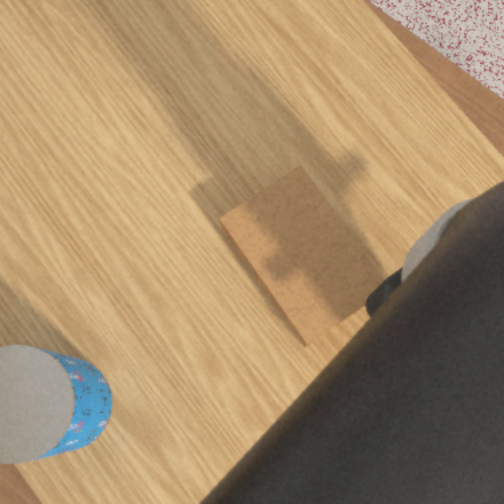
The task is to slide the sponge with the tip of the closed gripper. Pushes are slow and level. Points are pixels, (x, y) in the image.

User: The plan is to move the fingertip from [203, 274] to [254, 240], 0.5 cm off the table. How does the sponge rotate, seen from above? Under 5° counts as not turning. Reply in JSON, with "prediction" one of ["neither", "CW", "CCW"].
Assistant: {"prediction": "CW"}

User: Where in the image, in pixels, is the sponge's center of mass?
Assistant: [302, 256]
